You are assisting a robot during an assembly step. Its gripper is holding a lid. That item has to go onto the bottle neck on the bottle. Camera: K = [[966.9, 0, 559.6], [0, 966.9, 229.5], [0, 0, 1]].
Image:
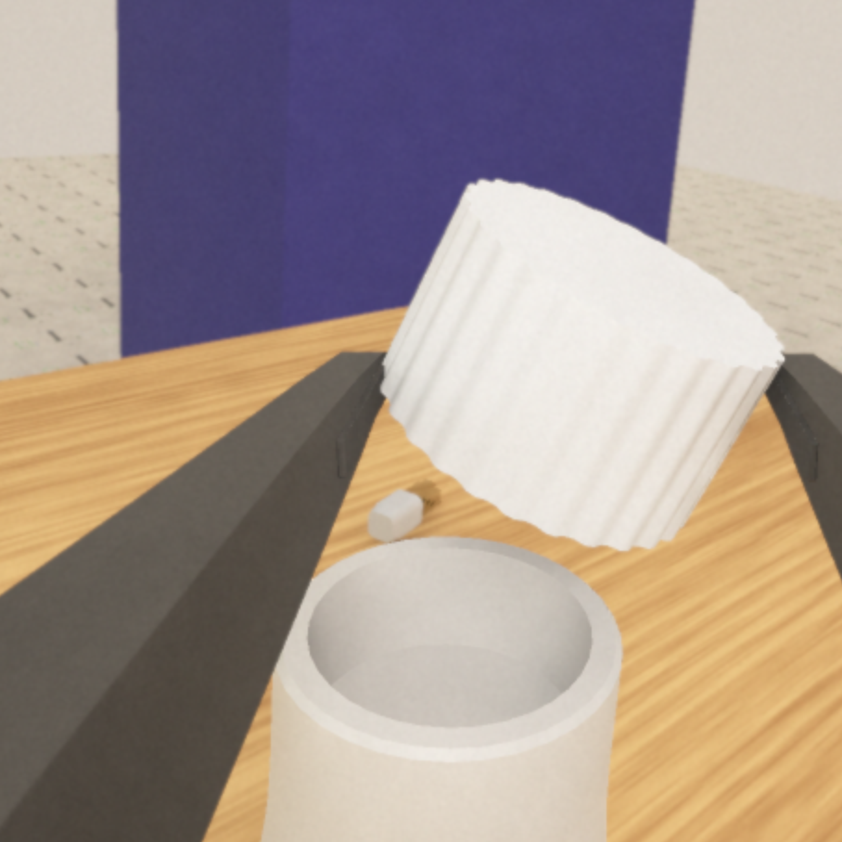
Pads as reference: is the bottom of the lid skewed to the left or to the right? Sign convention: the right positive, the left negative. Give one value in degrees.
-27
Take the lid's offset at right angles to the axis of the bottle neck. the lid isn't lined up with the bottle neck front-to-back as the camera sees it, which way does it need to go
forward, toward the camera
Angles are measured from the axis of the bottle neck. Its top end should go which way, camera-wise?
Away from the camera.
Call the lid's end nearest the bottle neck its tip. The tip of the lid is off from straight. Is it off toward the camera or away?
away
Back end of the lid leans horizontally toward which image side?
Right
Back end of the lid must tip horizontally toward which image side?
Left
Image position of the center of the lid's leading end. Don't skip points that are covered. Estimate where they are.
(537, 431)
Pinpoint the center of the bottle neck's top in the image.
(452, 625)
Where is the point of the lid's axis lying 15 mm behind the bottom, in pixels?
(583, 345)
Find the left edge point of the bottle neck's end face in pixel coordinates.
(287, 614)
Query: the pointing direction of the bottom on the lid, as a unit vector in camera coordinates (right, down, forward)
[-0.45, 0.86, 0.25]
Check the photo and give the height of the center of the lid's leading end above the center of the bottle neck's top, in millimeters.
16.8
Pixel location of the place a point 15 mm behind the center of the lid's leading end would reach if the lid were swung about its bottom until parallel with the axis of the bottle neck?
(546, 333)
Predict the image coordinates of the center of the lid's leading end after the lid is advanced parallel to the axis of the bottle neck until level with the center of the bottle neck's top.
(527, 535)
